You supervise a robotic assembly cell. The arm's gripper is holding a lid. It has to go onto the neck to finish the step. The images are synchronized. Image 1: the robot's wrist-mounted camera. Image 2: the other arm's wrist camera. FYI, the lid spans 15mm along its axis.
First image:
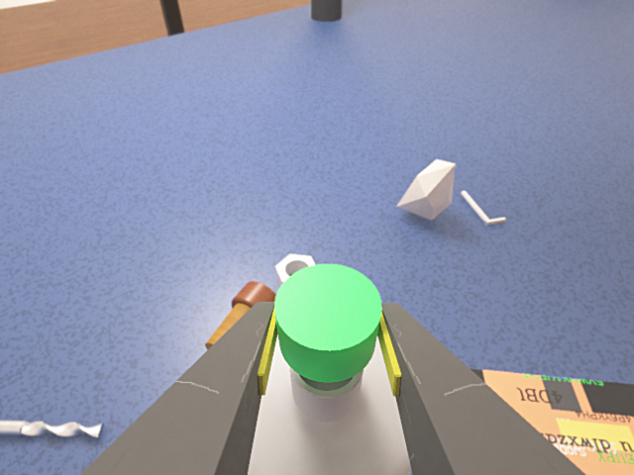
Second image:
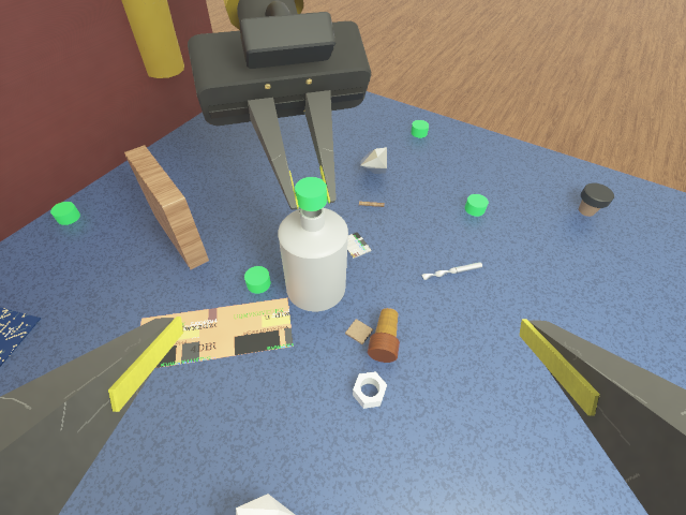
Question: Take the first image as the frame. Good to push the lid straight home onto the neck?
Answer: Yes. It's lined up and straight, so guide it straight on.
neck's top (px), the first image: [326, 361]
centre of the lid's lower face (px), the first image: [327, 337]
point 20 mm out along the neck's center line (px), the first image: [327, 319]
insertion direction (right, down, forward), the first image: [0.00, 0.72, 0.69]
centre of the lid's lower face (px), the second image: [311, 200]
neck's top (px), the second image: [312, 210]
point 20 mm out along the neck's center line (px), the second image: [311, 192]
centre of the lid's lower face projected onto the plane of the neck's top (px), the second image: [312, 210]
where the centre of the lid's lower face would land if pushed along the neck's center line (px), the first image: [326, 360]
